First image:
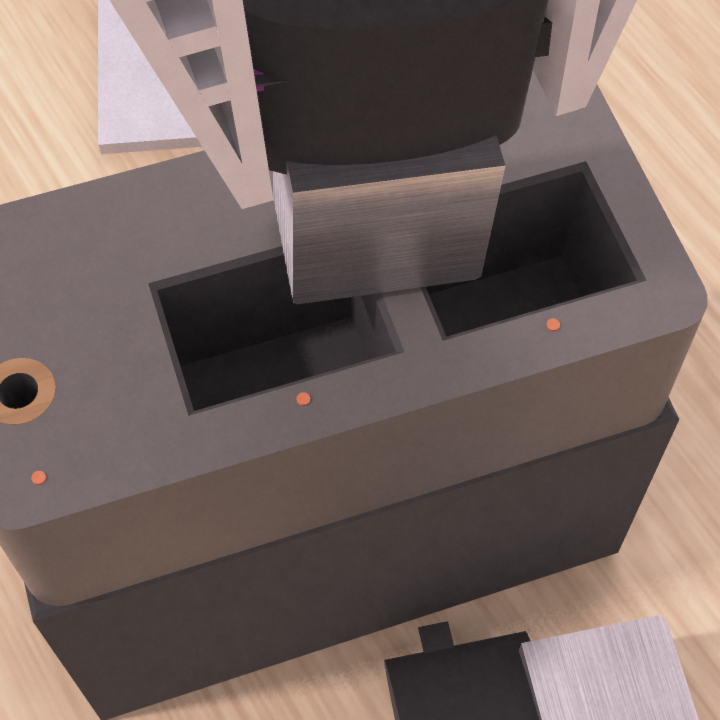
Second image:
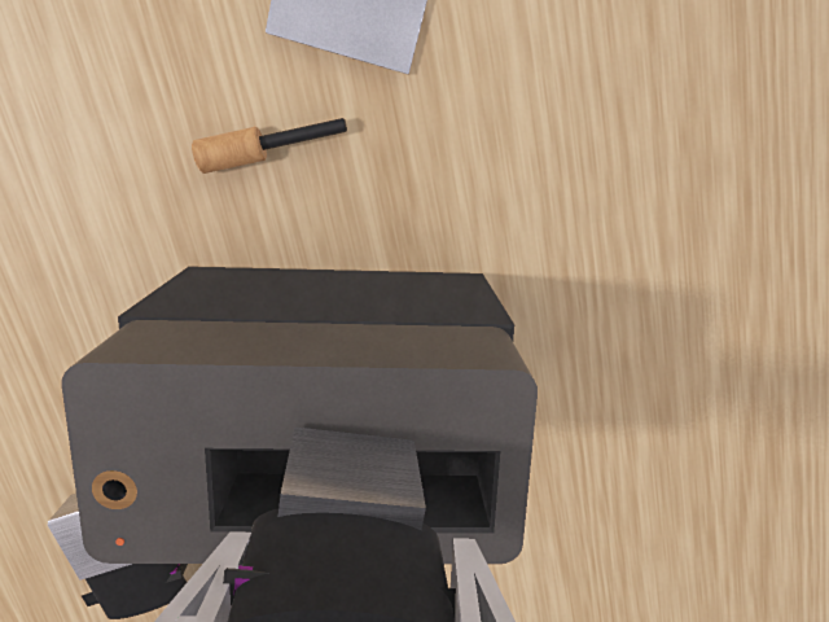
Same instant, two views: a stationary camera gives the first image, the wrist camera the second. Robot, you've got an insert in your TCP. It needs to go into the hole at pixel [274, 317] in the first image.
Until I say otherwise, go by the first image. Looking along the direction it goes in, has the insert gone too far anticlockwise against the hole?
No

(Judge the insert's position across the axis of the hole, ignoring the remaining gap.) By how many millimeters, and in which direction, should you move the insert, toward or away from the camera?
12.2 mm toward the camera

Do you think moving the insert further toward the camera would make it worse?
No

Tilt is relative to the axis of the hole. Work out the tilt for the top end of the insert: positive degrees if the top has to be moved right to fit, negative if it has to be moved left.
-3°

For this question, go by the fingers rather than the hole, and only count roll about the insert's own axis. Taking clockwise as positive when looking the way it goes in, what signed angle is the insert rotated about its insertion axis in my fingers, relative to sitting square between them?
8°

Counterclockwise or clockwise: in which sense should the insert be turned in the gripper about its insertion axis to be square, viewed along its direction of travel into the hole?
Counterclockwise

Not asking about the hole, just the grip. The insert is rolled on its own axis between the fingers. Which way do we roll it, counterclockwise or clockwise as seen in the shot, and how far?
Counterclockwise, 8°

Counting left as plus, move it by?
15.9 mm

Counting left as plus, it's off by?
-15.9 mm

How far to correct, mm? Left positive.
15.9 mm
